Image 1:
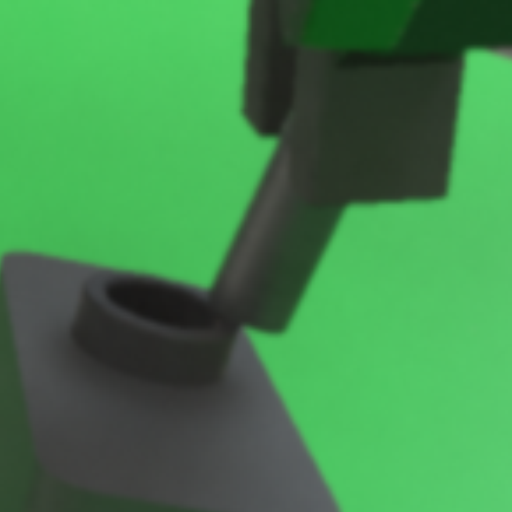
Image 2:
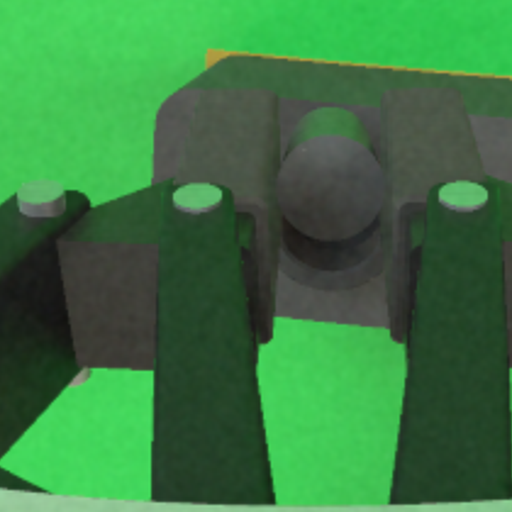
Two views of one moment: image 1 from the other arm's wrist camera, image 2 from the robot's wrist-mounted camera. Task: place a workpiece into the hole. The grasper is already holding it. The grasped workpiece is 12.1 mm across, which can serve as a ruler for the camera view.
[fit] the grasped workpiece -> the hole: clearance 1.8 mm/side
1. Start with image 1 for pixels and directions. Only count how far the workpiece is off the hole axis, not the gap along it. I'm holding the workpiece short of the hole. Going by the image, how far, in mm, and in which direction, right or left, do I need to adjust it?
11.4 mm, left
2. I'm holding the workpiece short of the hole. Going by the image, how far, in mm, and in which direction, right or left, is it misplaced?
11.4 mm, right
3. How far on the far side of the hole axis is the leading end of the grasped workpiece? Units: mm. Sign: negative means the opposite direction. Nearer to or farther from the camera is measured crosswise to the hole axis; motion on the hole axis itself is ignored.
4.5
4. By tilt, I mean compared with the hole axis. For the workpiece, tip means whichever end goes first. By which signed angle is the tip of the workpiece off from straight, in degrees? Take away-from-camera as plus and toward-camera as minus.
+2°
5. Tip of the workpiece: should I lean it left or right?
Right.
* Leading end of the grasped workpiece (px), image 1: (247, 310)
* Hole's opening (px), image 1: (161, 302)
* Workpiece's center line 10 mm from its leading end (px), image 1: (276, 248)
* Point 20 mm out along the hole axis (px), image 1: (202, 166)
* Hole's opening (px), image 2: (330, 224)
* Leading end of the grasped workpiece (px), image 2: (330, 147)
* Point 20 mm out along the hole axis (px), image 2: (316, 269)
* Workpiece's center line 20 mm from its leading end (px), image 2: (330, 167)
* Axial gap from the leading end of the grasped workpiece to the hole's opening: 1.0 mm
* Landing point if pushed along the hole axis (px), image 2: (330, 146)
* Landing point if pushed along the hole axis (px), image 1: (245, 316)
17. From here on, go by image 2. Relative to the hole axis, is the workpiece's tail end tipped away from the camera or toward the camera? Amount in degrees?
7° toward
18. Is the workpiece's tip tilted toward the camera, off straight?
No.
